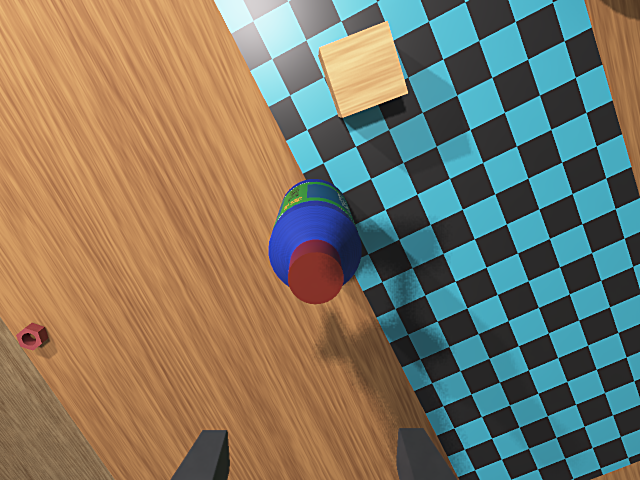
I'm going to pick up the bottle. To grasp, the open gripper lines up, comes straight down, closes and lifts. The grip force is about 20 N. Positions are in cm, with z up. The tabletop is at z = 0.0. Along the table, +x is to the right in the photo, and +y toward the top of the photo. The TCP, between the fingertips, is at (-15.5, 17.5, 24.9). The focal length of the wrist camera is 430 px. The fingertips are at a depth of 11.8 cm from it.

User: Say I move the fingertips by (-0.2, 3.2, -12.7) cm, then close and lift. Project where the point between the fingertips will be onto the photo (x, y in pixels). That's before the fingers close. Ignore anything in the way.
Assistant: (309, 220)

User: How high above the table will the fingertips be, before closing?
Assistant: 12.2 cm

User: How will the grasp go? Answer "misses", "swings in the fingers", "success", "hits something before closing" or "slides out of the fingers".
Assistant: misses

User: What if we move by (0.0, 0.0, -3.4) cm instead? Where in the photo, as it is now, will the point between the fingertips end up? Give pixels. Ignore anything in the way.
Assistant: (313, 373)
